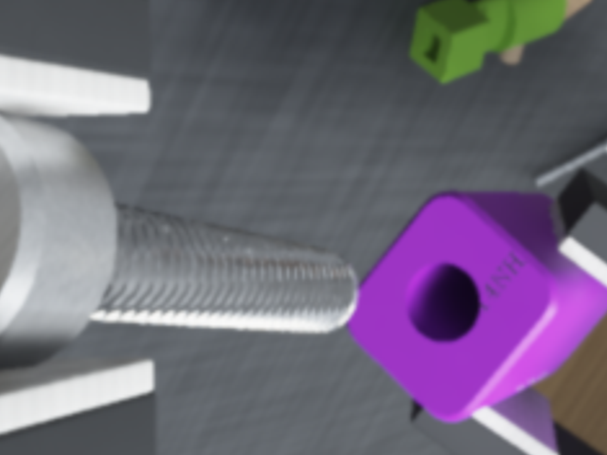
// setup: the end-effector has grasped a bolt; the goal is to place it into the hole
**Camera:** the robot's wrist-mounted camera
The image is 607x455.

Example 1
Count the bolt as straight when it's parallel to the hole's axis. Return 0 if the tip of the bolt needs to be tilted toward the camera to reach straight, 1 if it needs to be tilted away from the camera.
0
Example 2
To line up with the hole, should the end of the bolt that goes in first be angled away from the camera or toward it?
toward
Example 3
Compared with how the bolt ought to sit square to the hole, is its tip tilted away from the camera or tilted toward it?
Away from the camera
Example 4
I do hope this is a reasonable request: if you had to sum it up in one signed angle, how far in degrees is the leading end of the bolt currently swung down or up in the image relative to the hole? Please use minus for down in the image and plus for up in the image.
-8.0°
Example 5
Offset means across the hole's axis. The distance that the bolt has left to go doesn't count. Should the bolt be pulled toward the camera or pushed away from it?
pulled
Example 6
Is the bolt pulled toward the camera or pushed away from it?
pushed
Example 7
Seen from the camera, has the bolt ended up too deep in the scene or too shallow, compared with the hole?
Too deep
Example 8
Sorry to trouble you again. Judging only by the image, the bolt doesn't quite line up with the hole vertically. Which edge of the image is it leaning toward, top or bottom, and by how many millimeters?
Top, 4 mm
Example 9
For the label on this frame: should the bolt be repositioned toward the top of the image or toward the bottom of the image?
Bottom
